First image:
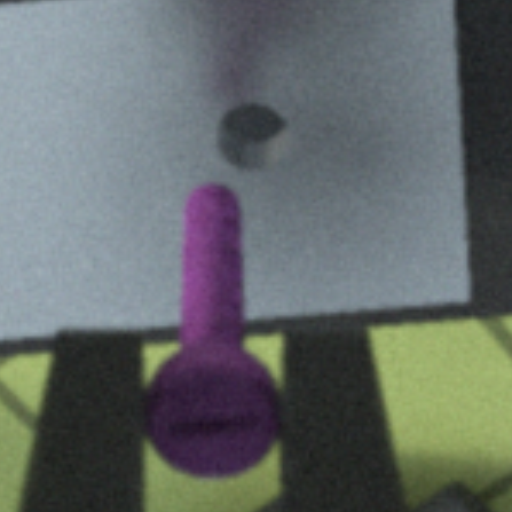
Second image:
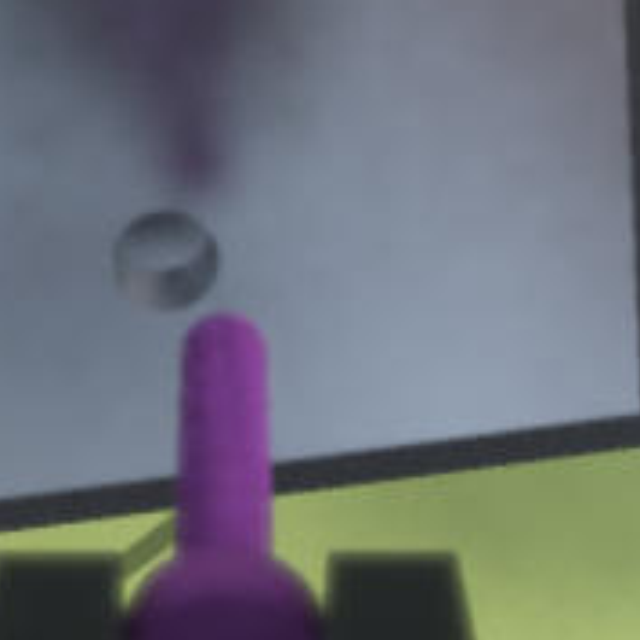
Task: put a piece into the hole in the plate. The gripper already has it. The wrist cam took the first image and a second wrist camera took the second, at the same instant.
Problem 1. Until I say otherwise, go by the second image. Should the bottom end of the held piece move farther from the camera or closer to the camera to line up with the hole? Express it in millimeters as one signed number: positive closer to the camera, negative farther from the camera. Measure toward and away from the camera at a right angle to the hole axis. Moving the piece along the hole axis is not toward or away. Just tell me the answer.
-0.2
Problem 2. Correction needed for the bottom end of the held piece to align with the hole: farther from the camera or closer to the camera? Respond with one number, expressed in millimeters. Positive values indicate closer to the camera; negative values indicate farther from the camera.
-0.2
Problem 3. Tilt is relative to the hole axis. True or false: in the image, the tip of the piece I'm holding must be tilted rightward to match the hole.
False
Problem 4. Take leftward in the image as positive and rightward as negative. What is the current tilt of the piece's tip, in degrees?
-3°
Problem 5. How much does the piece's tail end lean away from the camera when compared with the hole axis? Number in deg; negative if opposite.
0
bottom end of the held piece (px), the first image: (212, 207)
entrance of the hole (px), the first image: (252, 137)
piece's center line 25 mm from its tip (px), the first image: (212, 401)
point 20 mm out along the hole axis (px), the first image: (241, 263)
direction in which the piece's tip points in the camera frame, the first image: [0.00, -0.52, 0.86]
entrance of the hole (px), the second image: (165, 262)
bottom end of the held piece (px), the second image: (223, 349)
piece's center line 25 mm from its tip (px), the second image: (223, 635)
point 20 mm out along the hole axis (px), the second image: (181, 449)
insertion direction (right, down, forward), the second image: [-0.05, -0.52, 0.85]
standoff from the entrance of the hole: 11.1 mm
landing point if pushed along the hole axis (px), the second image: (212, 253)
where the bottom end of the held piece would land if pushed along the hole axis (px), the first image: (220, 142)
